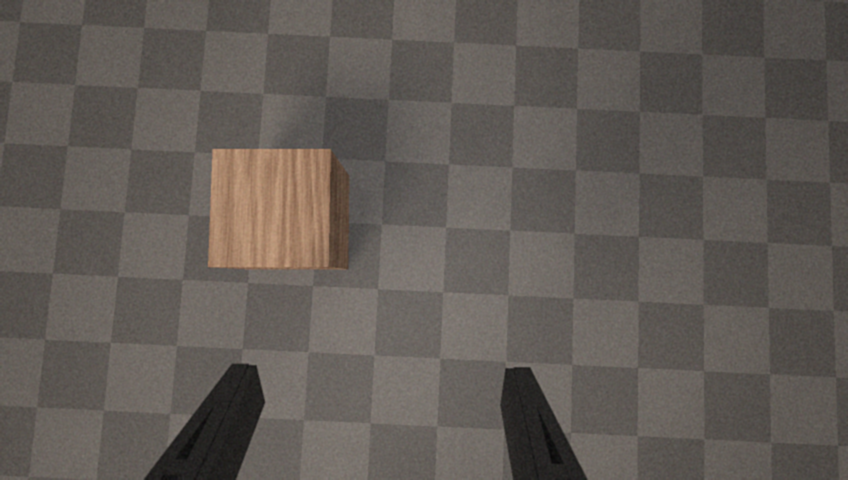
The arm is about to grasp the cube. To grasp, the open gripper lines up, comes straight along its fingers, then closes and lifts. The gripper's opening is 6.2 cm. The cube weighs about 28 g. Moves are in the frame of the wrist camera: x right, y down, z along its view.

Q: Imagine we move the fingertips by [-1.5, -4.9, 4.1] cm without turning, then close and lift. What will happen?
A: A finger hits the cube on the way in.

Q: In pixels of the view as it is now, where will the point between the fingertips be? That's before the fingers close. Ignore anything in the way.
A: [349, 206]

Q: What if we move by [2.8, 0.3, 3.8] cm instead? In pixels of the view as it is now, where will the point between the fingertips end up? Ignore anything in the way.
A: [473, 357]

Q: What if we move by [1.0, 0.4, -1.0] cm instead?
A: [422, 412]

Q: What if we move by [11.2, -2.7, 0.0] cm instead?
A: [816, 278]

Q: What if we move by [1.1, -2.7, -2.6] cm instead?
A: [424, 293]

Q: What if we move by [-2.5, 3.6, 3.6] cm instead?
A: [317, 455]

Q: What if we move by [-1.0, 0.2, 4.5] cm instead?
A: [367, 349]

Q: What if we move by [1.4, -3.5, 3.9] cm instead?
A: [433, 245]

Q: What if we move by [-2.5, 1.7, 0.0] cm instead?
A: [287, 452]
